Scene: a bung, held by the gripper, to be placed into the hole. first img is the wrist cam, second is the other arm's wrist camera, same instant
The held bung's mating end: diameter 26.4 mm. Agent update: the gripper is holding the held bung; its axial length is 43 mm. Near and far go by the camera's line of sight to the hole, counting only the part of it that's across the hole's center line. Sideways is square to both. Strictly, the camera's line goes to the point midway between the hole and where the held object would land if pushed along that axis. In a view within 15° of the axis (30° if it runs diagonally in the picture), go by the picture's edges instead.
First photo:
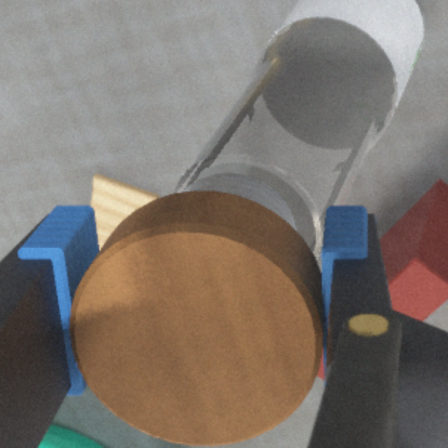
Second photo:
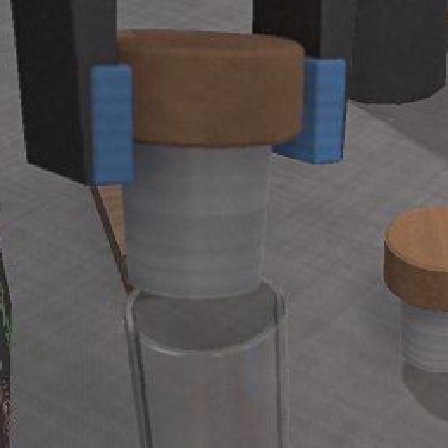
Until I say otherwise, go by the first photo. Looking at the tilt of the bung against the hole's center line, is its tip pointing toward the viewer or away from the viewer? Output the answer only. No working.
Away
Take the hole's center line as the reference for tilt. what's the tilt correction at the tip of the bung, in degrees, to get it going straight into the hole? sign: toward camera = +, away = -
+17°
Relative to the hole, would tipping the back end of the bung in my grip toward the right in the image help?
No
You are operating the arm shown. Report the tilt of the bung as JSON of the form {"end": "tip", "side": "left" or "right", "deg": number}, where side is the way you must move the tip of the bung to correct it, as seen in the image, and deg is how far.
{"end": "tip", "side": "right", "deg": 5}
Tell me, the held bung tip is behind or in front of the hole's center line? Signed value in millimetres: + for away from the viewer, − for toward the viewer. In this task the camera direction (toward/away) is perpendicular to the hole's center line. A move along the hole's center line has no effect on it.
-1
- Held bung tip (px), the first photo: (232, 234)
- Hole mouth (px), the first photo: (246, 225)
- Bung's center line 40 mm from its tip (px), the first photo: (198, 335)
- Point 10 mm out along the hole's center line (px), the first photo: (229, 255)
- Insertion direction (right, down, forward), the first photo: [0.22, -0.60, 0.77]
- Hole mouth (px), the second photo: (205, 306)
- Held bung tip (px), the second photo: (194, 279)
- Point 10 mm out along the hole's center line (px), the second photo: (201, 260)
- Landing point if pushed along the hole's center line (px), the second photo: (196, 304)
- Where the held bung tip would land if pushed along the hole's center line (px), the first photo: (241, 218)
